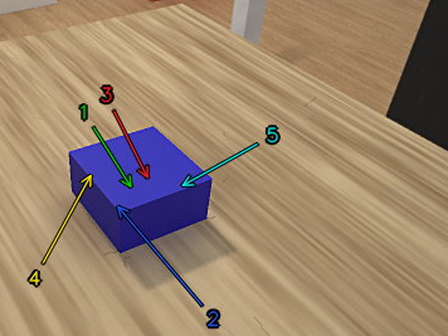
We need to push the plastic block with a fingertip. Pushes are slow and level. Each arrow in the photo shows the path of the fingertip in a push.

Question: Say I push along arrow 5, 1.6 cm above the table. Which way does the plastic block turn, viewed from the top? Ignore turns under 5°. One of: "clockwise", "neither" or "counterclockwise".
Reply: clockwise

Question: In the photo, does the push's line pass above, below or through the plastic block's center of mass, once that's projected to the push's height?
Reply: Below it

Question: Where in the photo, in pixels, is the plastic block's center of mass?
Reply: [137, 185]

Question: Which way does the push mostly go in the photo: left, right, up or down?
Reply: left

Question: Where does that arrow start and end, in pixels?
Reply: From [257, 144] to [182, 185]
